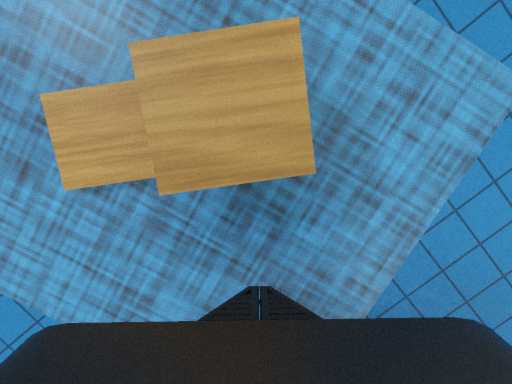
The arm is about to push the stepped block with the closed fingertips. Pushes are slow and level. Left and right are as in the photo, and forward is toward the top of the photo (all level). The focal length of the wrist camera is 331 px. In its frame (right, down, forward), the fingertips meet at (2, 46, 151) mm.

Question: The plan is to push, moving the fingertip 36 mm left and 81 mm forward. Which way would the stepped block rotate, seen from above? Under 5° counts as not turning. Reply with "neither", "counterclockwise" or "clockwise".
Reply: clockwise

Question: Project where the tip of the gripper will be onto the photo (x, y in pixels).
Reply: (171, 110)

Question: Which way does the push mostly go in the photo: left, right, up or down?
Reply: up

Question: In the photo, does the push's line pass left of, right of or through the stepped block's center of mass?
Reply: Left of it

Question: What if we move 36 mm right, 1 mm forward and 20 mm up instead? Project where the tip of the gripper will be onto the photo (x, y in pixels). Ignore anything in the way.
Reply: (350, 315)

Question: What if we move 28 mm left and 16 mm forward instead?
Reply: (195, 259)
